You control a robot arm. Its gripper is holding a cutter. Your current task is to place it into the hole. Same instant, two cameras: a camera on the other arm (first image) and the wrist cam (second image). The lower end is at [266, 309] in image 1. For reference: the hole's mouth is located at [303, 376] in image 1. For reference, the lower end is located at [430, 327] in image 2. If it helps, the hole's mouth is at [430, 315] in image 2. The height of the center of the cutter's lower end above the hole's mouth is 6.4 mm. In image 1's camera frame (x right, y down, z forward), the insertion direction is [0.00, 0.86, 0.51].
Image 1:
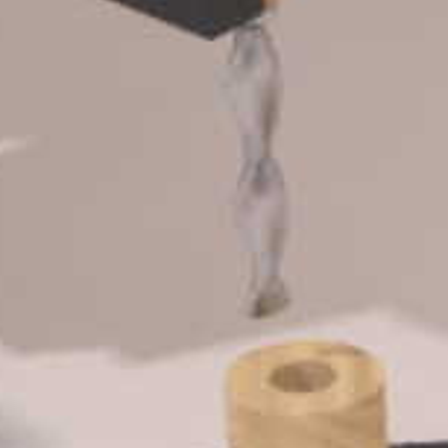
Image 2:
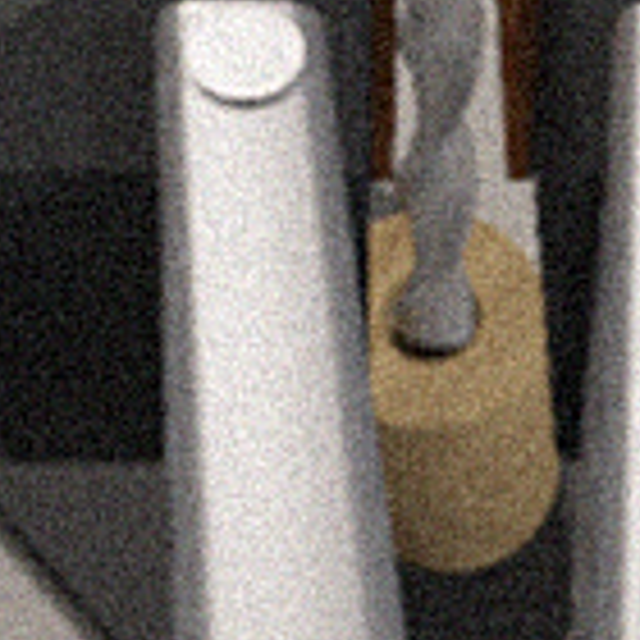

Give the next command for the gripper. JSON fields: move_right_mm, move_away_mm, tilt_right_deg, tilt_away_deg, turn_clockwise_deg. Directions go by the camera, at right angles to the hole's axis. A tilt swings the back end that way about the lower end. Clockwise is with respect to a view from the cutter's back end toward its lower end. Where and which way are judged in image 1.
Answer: {"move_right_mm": 3.1, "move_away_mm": -2.9, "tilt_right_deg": -1, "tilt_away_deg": 8, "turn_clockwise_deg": 0}
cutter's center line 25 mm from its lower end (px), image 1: [252, 88]
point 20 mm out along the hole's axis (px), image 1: [289, 192]
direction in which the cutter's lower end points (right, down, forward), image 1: [-0.04, 0.78, 0.63]
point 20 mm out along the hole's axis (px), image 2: [408, 158]
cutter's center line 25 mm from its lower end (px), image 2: [437, 74]
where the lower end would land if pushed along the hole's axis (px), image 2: [437, 373]
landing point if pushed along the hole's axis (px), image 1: [271, 365]
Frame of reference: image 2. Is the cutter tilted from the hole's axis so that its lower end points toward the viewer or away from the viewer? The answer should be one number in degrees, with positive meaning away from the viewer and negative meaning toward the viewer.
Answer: -6.2
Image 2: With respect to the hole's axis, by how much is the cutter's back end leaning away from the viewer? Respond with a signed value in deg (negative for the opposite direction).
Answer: 6.2
